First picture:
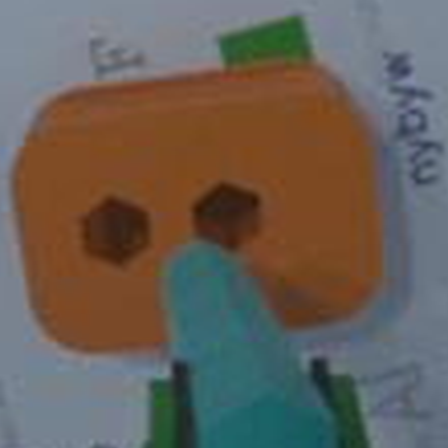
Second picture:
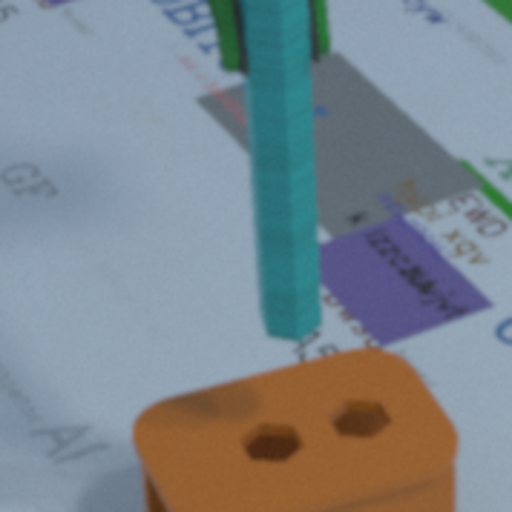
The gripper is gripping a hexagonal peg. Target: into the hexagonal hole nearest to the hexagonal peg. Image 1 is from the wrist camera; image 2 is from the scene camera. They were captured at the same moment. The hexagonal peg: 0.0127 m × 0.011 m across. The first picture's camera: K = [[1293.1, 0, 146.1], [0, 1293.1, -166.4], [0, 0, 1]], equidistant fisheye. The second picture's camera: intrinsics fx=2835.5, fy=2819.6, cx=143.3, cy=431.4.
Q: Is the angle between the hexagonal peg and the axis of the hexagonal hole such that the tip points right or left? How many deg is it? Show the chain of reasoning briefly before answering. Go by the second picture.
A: Tip at [290, 319]
50 mm back along its center line: [280, 134]
If it were straight, that would be at [282, 103]
The difference has a component of 3.5 px left
At about 5.5 px/mm, that's 3.5 / 5.5 = 0.6 mm
Its rear end leans asin(0.6 / 50) = 1° that way, so its tip points right
So: 1° right

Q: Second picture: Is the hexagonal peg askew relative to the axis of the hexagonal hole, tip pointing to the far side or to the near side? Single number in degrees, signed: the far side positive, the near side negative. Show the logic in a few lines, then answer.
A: If it were straight, the hexagonal peg would be seen about 53° from end-on
It's seen about 42° from end-on
Its rear end leans 53 - 42 = 11° to the near side, so its tip points to the far side
So: 11

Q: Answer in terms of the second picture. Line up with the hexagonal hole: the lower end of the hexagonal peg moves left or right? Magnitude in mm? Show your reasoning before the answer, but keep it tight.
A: Tip at [290, 319], hexagonal hole at [272, 442]
Gap along the axis ≈ 30.0 mm
Pushed straight in, it lands at [295, 437]
Its miss has a component of 23.6 px right
Scale that way ≈ 4.98 px/mm
Offset = 23.6 / 4.98 = 4.7 mm
So: 4.7 mm left

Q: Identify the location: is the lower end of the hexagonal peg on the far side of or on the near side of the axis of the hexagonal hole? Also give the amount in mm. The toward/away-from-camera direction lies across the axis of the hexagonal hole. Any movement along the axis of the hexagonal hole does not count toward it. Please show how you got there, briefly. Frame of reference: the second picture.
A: The second picture: tip at [290, 319], hexagonal hole at [272, 442]
The first picture: tip at [200, 280], hexagonal hole at [227, 218]
Let g be the gap along the axis, d the offset away from the second picture's camera, and s the offset to the right in the second picture
s ≈ 4.7 mm
In the second picture it looks 23.9 mm out along the axis: 0.77 g + 0.64 d = 23.9
In the first picture it looks 8.7 mm out along the axis: 0.3 g + 0.91 d - 0.3 s = 8.7
Solving: g = 30.0 mm, d = 1.2 mm
So: 1.2 mm to the far side

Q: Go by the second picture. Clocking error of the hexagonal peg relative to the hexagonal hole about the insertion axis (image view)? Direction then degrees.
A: CW 8 deg
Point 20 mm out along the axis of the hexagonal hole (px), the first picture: [232, 256]
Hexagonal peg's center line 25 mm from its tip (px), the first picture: [213, 313]
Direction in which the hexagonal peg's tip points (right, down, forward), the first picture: [-0.02, 0.17, 0.98]
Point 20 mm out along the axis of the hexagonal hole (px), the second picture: [268, 364]
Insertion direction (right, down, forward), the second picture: [0.06, 0.77, 0.64]
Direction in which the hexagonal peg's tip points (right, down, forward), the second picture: [0.08, 0.64, 0.76]
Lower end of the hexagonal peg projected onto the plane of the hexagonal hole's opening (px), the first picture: [198, 220]

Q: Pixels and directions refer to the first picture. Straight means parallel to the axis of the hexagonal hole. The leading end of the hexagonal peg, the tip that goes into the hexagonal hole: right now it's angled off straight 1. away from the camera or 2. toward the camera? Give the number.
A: 1

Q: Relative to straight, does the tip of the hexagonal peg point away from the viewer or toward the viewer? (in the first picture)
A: away

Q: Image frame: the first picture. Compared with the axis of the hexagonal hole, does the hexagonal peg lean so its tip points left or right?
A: Left
